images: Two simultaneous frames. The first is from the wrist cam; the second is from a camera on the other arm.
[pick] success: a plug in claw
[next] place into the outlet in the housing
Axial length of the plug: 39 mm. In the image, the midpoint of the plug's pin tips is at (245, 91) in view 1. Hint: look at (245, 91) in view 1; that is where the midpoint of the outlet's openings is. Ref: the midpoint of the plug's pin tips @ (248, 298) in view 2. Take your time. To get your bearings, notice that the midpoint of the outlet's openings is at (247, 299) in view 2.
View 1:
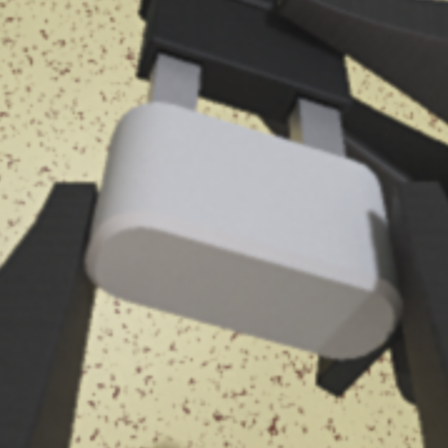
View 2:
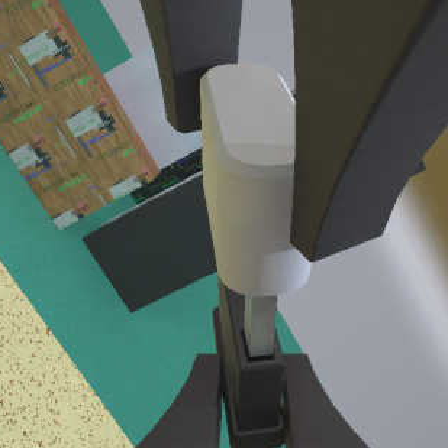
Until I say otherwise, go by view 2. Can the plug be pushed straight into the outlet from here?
Yes. It's lined up and straight, so push it straight in.
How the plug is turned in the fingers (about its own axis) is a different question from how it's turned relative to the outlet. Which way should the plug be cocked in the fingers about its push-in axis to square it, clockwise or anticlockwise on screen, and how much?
anticlockwise, 21.2°
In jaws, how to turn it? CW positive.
-21.2°
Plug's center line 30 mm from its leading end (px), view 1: (245, 235)
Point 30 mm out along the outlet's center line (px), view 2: (252, 162)
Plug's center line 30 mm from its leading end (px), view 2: (253, 161)
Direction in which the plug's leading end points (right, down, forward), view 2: [-0.03, 0.79, 0.61]
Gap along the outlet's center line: 0.2 mm
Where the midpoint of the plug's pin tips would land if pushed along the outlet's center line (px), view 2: (248, 299)
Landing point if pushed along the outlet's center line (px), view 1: (245, 90)
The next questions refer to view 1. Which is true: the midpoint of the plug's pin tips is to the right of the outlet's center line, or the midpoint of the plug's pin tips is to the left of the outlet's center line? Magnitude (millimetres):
0.0 mm
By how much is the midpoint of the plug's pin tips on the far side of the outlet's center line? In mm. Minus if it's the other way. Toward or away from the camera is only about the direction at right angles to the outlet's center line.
-0.1
